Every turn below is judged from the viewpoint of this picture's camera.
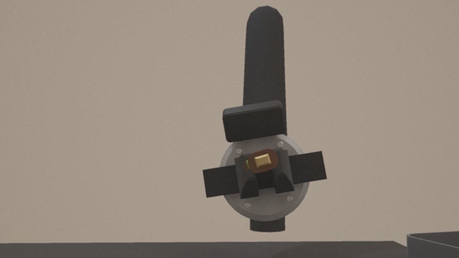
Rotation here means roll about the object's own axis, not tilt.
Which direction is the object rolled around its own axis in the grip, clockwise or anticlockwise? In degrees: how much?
7° anticlockwise
